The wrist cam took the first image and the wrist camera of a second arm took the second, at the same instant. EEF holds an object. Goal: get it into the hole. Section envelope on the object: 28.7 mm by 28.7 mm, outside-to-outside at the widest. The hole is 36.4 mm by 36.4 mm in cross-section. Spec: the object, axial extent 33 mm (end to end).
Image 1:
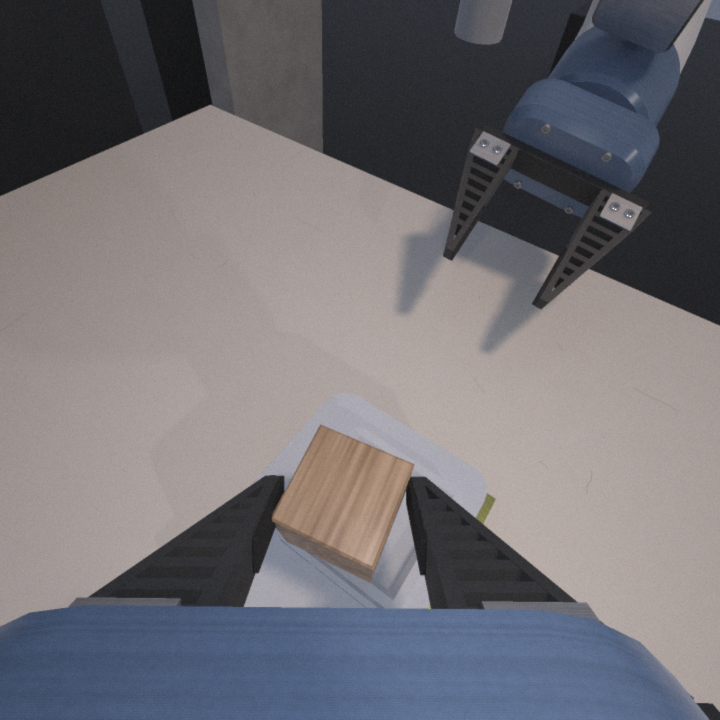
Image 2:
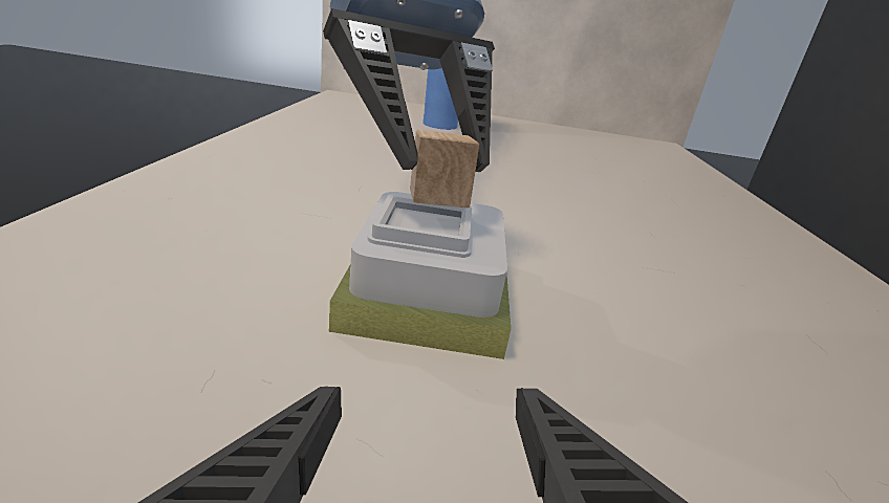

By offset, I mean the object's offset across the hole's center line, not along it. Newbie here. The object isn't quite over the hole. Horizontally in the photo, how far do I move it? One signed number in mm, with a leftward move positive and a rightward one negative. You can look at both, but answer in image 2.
+5.4 mm

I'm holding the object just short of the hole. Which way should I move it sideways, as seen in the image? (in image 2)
Left.

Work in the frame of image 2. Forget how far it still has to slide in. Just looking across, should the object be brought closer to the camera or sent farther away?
closer

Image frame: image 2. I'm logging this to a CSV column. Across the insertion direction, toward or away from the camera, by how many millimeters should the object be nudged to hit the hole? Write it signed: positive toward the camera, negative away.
9.7

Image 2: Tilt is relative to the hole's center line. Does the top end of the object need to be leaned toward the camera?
Yes

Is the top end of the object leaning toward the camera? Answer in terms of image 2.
No

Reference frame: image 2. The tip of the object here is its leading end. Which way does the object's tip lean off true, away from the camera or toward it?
Toward
